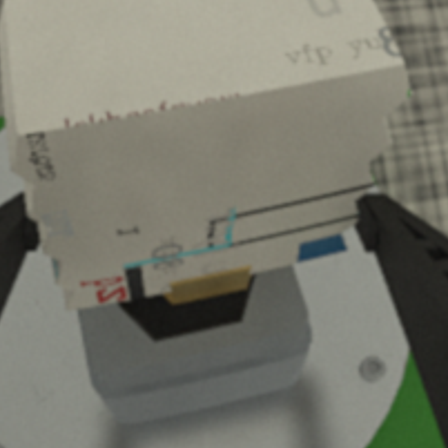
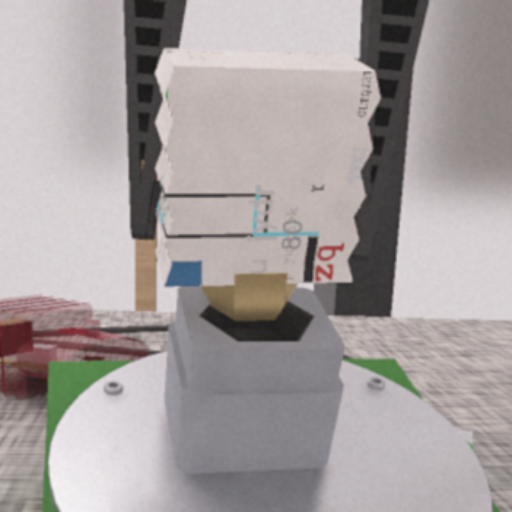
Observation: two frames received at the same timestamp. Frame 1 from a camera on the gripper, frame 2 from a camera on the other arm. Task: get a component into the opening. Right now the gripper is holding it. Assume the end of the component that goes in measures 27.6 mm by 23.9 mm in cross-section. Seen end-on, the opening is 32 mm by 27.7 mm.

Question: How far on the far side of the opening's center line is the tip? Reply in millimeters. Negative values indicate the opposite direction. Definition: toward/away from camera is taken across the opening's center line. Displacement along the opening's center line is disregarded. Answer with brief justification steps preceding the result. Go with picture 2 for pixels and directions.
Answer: Picture 2: tip at (248, 304), opening at (257, 315)
Picture 1: tip at (194, 251), opening at (180, 263)
Let g be the gap along the axis, d the offset away from picture 2's camera, and s the offset to the right in picture 2
s ≈ -2.9 mm
In picture 2 it looks 2.9 mm out along the axis: 0.89 g + 0.46 d = 2.9
In picture 1 it looks 2.0 mm out along the axis: 0.39 g - 0.91 d + 0.15 s = 2.0
Solving: g = 3.8 mm, d = -1.0 mm
So: -1.0
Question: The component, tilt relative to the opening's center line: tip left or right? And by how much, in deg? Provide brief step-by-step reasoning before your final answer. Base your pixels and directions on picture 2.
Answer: Tip at (248, 304)
50 mm back along its center line: (262, 125)
If it were straight, that would be at (270, 126)
The difference has a component of 8.9 px left
At about 4.02 px/mm, that's 8.9 / 4.02 = 2.2 mm
Its tail end leans asin(2.2 / 50) = 3° that way, so its tip points right
So: right, 3°
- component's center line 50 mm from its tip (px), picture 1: (197, 102)
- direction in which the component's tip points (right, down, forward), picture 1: [-0.02, 0.64, 0.77]
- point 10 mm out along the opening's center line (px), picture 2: (261, 284)
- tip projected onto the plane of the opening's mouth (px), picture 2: (247, 316)
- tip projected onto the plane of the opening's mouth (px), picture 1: (195, 259)
